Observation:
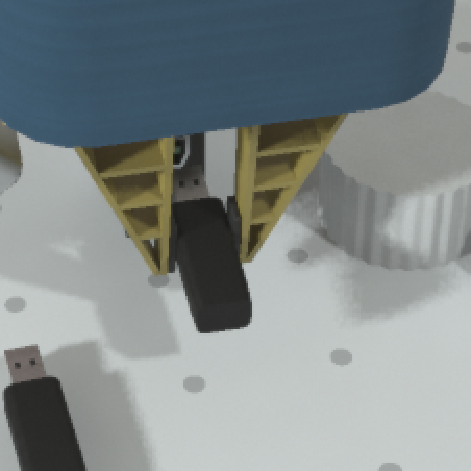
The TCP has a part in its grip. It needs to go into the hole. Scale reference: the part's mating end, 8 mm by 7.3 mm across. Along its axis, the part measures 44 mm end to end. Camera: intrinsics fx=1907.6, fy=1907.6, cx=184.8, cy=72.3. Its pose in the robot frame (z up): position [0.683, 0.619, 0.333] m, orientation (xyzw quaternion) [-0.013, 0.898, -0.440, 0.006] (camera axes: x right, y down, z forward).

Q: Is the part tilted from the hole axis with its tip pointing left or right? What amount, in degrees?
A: 1° right

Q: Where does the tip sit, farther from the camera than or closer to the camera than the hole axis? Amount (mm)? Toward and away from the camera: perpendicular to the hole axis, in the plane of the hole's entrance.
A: 2.6 mm farther

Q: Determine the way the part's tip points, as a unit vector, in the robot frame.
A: [0.23, -0.97, 0.09]

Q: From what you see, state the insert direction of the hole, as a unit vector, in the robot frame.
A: [0.24, -0.97, 0.00]

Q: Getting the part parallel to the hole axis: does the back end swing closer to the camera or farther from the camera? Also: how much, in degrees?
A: 5° closer

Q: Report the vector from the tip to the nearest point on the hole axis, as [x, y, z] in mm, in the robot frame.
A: [2.4, 0.6, 2.1]

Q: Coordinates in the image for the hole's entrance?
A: (168, 153)

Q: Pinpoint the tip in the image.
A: (183, 176)

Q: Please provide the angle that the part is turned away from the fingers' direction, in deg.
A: 89

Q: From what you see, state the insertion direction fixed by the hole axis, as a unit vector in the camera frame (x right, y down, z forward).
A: [-0.21, -0.60, 0.77]

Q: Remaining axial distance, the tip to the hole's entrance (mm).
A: 7.0 mm

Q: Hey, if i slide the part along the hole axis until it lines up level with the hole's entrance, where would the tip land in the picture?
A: (177, 158)
